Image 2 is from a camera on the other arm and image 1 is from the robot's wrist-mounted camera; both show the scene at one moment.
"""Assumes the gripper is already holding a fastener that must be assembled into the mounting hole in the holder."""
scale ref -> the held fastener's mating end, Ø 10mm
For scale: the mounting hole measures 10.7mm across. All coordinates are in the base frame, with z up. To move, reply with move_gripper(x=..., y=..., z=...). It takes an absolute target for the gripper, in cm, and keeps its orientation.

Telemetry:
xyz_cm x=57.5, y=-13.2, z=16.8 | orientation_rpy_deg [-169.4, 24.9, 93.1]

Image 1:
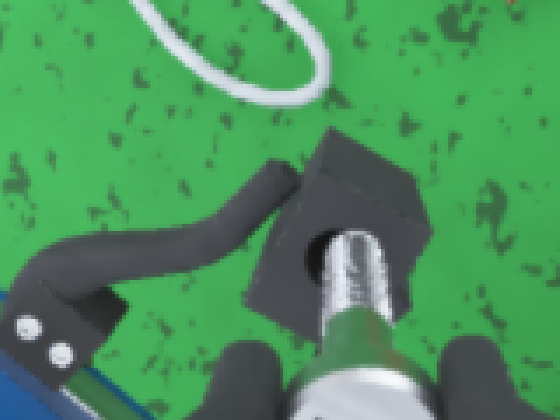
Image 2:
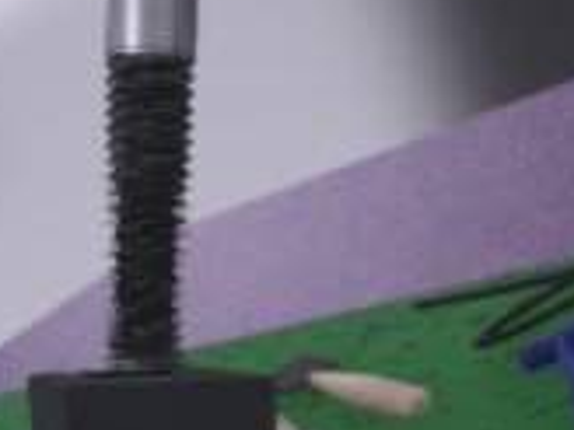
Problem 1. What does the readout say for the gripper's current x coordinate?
57.5 cm
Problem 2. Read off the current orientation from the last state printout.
[-169.4, 24.9, 93.1]
